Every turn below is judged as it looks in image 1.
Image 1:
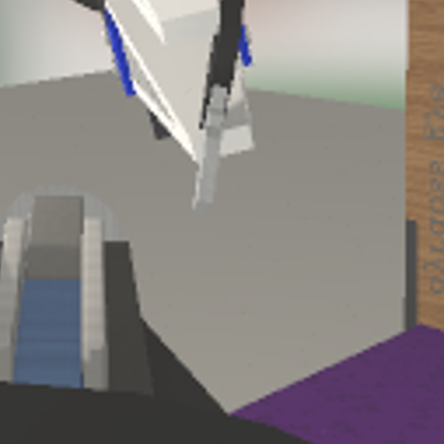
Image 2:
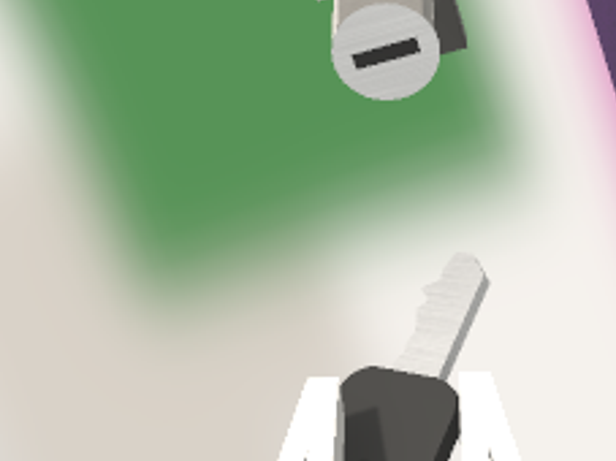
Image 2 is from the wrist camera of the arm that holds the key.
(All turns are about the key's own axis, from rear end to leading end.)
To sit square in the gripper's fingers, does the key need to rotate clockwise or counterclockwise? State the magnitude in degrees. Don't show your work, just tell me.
26° counterclockwise
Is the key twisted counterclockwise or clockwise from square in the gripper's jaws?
clockwise
